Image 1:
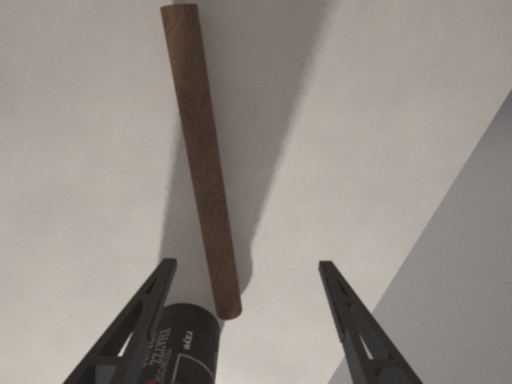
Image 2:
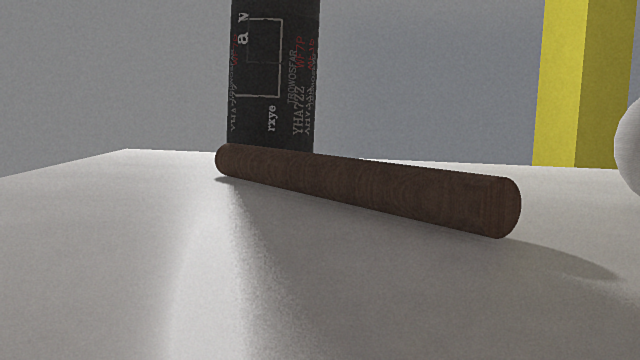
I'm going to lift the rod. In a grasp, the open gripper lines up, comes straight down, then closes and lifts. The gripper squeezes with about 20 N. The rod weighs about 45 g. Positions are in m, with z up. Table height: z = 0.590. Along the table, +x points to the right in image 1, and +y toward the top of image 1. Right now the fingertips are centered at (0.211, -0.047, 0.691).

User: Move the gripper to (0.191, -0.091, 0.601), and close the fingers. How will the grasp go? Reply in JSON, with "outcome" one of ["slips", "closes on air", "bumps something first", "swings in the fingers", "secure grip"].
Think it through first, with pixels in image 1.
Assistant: Open fingertips: (179, 244) and (265, 245)
Their height above the table: 0.011 m
Way in: clear.
The fingers overlap it by 0.010 m from their tips.
Width at the pads: 0.021 m
Once gripped, the pads press on it about 10° from head-on.
Weight: about 45 g
Center of mass: (208, 185), 0.047 m horizontally from the middle of where it's gripped
The pads can hold that.
Answer: {"outcome": "secure grip"}

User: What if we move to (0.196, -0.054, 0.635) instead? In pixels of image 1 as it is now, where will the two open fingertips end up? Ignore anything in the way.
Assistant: (170, 219) and (275, 221)

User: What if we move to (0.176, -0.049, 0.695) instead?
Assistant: (93, 272) and (238, 274)
